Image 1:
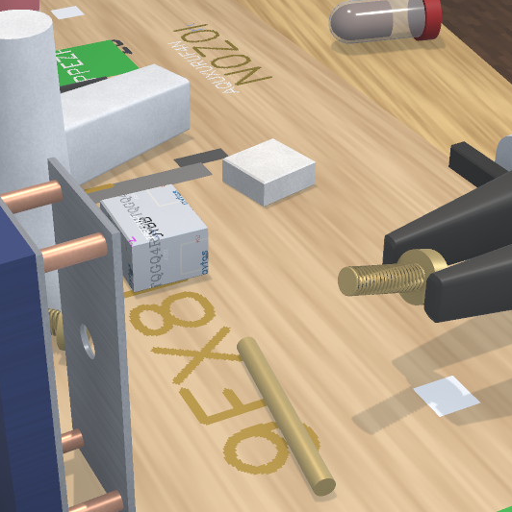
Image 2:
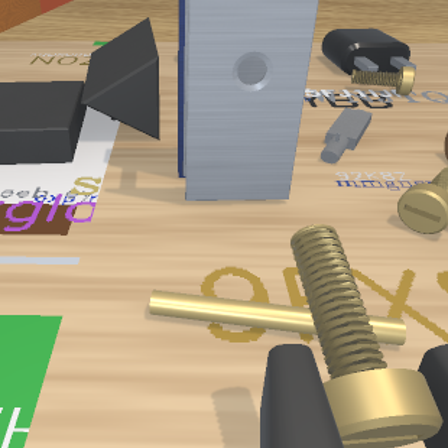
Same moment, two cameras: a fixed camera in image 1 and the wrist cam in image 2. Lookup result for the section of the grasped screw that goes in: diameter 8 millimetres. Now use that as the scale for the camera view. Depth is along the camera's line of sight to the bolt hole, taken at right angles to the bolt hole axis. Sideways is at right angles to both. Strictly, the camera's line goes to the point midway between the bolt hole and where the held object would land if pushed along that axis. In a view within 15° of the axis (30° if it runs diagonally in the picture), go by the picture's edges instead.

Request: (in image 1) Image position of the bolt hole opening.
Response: (95, 339)
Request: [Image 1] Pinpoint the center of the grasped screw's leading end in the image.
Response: (347, 281)
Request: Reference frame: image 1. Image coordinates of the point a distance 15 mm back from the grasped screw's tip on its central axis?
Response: (389, 278)
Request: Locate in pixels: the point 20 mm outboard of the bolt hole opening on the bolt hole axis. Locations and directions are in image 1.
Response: (171, 314)
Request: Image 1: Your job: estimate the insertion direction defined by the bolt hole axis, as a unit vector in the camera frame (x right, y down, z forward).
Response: [-0.90, 0.26, -0.35]
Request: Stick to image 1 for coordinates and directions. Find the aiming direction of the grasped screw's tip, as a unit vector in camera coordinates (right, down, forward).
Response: [-0.85, 0.02, -0.53]
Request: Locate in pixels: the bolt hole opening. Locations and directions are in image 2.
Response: (252, 71)
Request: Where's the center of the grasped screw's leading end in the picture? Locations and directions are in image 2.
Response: (312, 236)
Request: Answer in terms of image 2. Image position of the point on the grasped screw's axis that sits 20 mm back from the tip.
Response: (352, 356)
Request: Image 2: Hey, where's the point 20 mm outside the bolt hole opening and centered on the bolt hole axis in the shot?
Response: (266, 96)
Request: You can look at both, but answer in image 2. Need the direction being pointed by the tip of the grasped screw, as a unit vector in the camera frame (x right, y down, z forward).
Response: [-0.07, -0.74, 0.67]
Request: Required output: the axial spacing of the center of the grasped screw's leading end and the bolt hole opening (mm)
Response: 69.9 mm
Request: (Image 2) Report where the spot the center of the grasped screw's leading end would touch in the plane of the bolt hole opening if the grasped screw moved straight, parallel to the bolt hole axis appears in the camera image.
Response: (245, 91)
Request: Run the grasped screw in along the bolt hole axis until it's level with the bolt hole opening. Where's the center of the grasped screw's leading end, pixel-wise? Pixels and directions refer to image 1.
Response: (99, 362)
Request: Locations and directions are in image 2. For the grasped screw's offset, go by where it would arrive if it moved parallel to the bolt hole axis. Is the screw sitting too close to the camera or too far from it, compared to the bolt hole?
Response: Too far
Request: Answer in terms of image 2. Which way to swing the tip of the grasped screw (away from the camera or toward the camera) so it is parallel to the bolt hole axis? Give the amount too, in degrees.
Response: away, 16.4 degrees
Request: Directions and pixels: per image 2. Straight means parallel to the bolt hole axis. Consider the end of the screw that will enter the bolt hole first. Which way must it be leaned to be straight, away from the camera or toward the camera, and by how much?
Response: Away from the camera, 16.4°
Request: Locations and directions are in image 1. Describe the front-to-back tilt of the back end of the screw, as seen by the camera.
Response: Leaning away from the camera
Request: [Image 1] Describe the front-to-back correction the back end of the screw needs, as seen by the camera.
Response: Leaning toward the camera
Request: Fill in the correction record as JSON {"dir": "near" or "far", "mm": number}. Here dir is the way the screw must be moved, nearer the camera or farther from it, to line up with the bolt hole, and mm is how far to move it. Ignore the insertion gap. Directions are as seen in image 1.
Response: {"dir": "near", "mm": 2.7}
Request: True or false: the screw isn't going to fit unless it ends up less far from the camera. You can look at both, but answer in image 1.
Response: True
